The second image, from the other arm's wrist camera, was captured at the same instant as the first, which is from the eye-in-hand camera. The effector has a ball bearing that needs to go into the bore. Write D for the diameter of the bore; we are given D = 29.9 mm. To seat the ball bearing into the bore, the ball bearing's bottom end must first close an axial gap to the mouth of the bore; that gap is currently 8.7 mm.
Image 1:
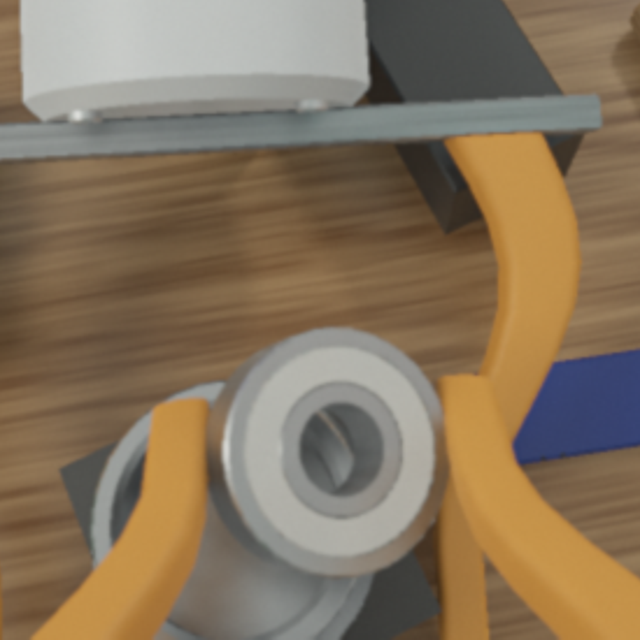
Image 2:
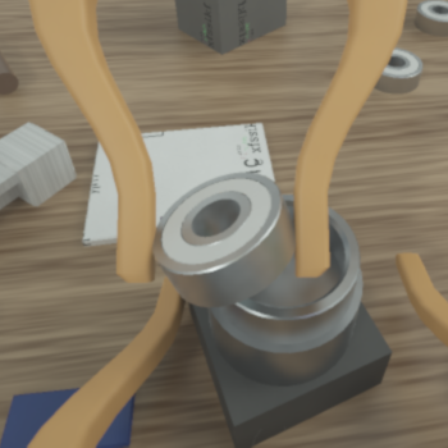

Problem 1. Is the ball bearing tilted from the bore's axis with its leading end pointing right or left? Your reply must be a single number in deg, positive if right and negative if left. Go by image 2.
20
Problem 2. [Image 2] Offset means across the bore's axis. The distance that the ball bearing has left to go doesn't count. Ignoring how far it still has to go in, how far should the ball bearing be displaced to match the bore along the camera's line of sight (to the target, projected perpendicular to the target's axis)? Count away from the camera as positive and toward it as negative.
+7 mm
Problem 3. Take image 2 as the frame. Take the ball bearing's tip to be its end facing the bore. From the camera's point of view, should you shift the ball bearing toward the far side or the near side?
The far side
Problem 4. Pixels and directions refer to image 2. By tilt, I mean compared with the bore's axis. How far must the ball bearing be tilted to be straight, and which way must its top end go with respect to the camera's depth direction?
8 degrees, top end toward the camera
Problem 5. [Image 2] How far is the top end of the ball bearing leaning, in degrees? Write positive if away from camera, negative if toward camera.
+8°
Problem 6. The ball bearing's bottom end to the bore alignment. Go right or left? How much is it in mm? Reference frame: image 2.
Right, 12 mm
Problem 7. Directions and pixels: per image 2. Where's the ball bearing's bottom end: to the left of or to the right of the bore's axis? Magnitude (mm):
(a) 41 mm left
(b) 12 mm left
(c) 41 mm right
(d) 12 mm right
b
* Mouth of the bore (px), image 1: (229, 518)
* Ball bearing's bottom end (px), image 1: (313, 451)
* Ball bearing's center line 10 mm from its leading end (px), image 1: (340, 449)
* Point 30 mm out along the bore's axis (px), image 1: (206, 489)
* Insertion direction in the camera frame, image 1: [0.01, 0.43, 0.90]
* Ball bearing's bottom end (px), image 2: (234, 250)
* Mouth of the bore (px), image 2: (285, 249)
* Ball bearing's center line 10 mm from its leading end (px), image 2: (216, 219)
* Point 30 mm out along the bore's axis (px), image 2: (289, 161)
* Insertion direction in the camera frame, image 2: [-0.04, 0.75, 0.66]
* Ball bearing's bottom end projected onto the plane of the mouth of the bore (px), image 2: (235, 272)
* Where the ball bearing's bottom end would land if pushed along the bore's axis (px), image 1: (315, 461)
